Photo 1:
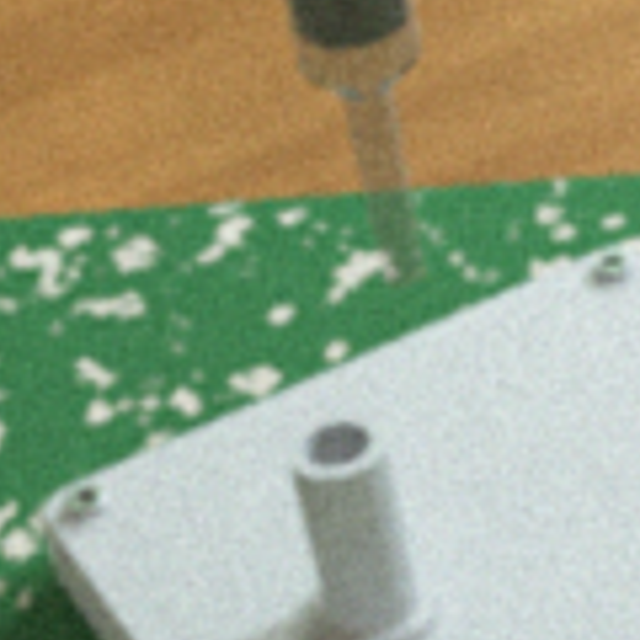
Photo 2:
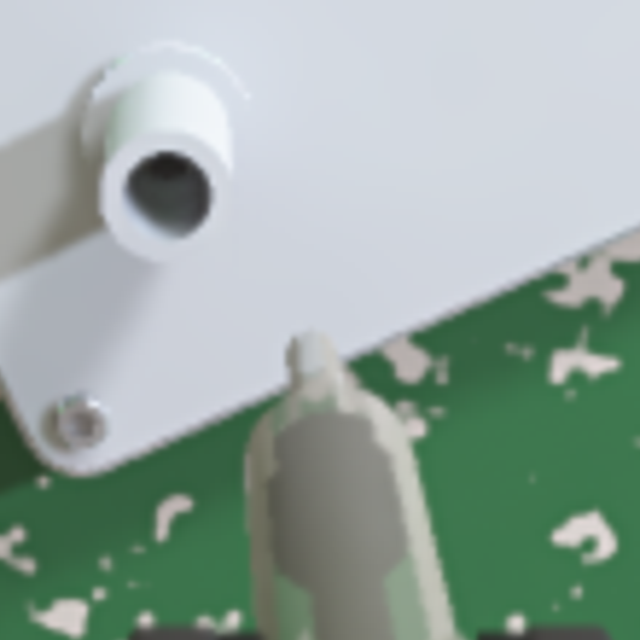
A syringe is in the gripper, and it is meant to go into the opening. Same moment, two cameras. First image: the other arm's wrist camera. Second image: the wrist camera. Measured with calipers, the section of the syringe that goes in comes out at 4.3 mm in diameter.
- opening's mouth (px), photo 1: (337, 444)
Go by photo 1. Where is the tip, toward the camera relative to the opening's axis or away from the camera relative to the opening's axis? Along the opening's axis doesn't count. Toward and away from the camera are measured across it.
toward
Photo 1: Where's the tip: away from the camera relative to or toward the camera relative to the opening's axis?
toward
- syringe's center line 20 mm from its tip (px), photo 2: (326, 453)
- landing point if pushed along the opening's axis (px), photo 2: (297, 267)
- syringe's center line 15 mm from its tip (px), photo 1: (375, 129)
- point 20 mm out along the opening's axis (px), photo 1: (296, 272)
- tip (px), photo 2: (311, 354)
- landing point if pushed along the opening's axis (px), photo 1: (442, 463)
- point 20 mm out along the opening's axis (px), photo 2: (166, 270)
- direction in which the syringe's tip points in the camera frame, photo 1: [0.12, 0.70, 0.70]
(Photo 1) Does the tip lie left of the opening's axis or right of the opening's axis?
right
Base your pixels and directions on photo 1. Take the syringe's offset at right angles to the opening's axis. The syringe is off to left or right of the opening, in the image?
Right
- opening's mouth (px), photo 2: (167, 196)
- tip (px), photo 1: (404, 275)
